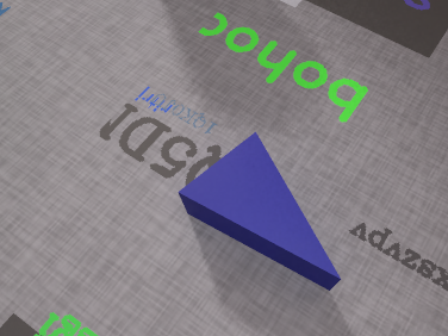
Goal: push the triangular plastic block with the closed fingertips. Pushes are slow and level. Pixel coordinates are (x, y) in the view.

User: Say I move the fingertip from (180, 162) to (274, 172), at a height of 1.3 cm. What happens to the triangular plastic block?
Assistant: It slides, and turns clockwise by about 40° (seen from above).
